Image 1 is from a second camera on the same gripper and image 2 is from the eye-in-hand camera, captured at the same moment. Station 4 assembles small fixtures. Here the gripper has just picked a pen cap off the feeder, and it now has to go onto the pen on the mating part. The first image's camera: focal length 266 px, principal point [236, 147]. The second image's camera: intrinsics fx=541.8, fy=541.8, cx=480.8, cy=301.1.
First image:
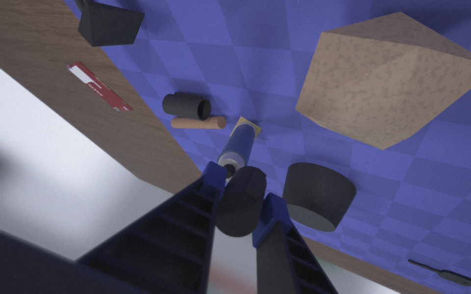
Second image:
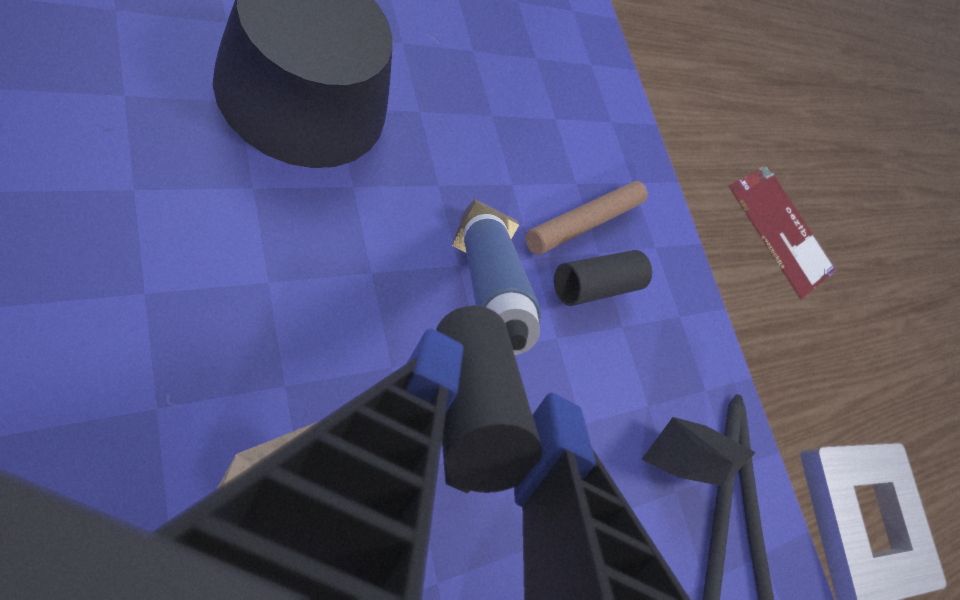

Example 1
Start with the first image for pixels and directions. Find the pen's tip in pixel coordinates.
[227, 174]

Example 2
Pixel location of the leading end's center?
[249, 182]

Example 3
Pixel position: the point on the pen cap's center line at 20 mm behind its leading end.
[243, 196]

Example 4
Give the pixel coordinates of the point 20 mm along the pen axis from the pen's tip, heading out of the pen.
[219, 192]

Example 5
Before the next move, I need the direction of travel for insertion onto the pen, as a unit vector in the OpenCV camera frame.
[0.14, -0.30, 0.94]

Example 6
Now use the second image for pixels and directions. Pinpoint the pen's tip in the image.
[517, 342]

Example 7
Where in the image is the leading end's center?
[471, 335]

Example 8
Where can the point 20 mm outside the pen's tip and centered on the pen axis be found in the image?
[531, 388]

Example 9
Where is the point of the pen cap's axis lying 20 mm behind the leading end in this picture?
[481, 391]

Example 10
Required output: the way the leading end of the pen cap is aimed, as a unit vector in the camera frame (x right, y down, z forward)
[-0.13, -0.52, 0.84]

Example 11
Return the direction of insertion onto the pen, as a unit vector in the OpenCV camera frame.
[-0.08, -0.41, 0.91]

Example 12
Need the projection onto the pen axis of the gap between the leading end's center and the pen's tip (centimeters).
0.13

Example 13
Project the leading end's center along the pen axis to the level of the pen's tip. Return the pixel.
[470, 333]

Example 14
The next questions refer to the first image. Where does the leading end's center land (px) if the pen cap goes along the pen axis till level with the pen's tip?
[249, 181]

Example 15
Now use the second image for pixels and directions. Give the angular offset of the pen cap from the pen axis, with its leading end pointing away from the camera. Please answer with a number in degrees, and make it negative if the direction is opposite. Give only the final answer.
-7.7

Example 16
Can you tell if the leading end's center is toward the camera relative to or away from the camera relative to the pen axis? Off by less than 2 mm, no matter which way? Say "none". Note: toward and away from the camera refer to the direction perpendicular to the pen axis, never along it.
toward

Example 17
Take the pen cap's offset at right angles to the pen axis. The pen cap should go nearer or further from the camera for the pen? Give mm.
Further, 5.3 mm.

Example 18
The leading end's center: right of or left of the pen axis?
left
